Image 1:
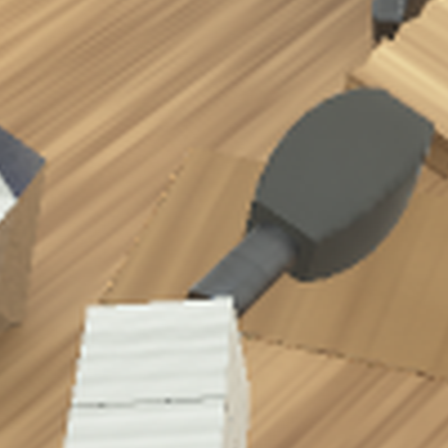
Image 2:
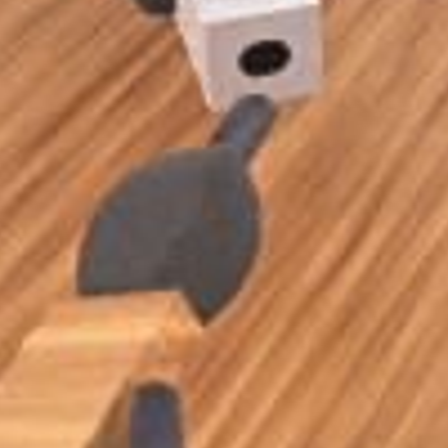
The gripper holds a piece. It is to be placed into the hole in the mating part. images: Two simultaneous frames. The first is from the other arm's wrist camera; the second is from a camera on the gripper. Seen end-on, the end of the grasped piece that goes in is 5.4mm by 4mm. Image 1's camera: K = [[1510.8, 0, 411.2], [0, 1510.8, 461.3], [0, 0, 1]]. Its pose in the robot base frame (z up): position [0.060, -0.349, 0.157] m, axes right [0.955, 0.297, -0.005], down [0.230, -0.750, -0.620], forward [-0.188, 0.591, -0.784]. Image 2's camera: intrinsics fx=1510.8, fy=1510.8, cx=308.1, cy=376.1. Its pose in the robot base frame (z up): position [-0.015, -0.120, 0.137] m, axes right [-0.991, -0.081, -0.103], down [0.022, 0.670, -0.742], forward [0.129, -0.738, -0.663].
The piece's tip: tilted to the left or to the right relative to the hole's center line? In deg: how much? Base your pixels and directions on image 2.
right, 32.7 degrees
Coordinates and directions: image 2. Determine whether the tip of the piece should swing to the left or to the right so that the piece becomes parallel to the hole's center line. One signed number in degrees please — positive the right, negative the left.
-32.7
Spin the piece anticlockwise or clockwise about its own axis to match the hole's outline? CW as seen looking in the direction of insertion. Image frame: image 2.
clockwise
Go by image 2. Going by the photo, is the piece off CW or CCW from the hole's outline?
It's off 20.8° CCW.
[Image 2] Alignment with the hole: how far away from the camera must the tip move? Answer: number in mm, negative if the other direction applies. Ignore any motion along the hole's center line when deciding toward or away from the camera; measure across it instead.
-0.5
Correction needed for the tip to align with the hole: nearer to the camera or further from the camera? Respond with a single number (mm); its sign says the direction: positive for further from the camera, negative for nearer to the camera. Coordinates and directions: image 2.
-0.5
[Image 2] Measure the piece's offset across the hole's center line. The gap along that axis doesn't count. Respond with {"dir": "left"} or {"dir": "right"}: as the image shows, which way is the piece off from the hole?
{"dir": "left"}
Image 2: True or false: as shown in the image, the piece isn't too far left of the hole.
False
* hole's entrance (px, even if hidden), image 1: (171, 350)
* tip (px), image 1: (207, 310)
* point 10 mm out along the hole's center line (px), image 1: (178, 281)
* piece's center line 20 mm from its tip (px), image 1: (325, 197)
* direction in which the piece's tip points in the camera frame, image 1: [-0.53, 0.64, -0.55]
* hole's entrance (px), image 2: (264, 58)
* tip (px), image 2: (255, 109)
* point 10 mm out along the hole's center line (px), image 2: (287, 111)
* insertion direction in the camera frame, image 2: [-0.26, -0.69, 0.67]
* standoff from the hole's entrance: 7.0 mm
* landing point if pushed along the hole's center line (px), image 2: (240, 73)
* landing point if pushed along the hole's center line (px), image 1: (203, 359)
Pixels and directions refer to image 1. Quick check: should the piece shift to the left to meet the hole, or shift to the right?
It should shift to the left.
